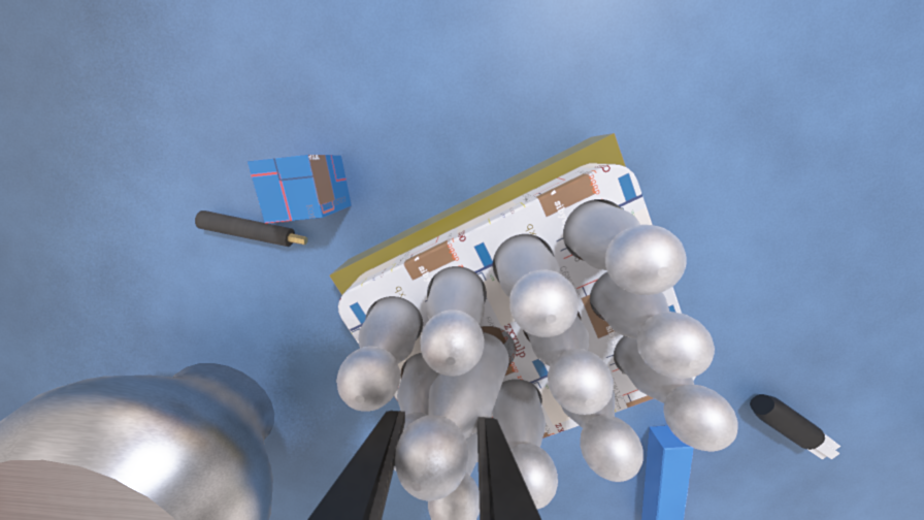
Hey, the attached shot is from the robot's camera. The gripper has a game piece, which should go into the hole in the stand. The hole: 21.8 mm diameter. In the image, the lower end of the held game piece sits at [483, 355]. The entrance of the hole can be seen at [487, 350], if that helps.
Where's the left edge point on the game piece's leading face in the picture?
[460, 354]
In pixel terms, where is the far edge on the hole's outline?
[489, 374]
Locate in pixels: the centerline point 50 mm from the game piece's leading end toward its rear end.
[428, 462]
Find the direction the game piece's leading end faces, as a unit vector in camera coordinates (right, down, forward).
[0.31, -0.21, 0.92]
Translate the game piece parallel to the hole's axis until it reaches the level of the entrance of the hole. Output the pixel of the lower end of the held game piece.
[483, 349]
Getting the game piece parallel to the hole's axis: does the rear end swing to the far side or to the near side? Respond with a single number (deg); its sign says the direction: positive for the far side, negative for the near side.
+6
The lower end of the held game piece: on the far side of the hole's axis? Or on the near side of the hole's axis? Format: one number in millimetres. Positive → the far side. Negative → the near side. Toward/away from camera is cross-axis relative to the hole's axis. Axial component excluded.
-0.7
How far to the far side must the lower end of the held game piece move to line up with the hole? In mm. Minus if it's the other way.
+0.7
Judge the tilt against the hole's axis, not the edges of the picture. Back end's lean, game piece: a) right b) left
b
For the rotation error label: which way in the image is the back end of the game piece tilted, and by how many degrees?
Left, 17°
